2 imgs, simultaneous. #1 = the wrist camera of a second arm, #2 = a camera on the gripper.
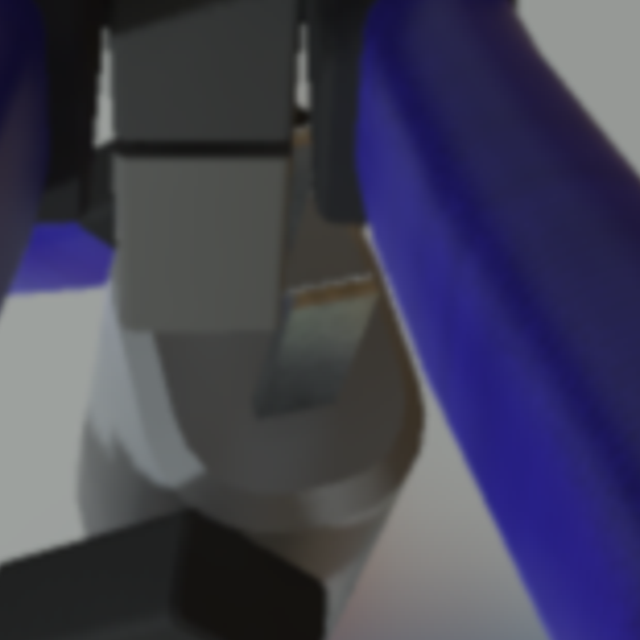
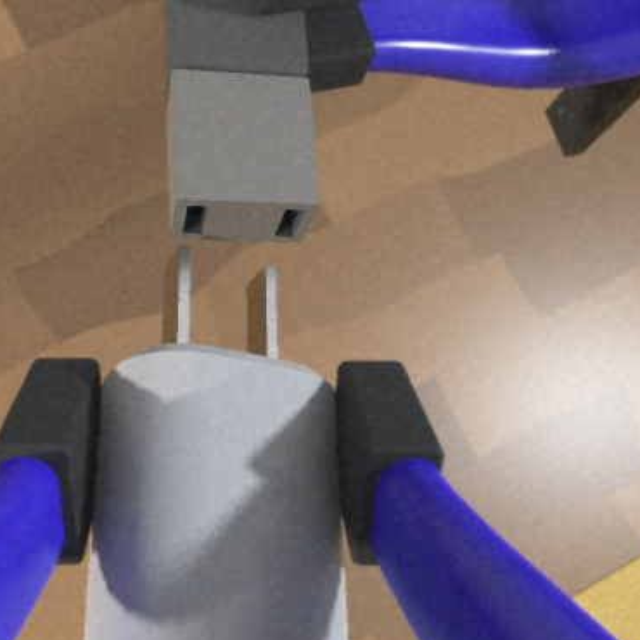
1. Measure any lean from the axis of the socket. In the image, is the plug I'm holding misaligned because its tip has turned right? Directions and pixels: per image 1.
Yes
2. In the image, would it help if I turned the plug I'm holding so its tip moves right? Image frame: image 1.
No
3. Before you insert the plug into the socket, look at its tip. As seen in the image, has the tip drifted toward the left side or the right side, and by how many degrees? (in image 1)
The right side, 7 degrees
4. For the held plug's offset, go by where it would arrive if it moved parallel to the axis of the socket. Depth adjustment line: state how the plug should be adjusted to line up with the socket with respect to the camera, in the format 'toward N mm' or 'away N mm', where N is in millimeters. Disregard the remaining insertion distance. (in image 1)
toward 2.5 mm
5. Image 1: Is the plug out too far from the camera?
Yes
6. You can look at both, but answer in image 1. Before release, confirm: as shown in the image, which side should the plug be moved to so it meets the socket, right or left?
Left
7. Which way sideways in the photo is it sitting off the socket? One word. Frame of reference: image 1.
right
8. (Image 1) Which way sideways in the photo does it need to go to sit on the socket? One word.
left
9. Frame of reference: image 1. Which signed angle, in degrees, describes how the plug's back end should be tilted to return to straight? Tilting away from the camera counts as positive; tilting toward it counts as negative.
-3°
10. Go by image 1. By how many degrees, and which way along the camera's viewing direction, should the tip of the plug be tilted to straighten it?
3° away from the camera
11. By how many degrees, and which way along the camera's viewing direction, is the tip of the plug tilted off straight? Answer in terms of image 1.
3° toward the camera
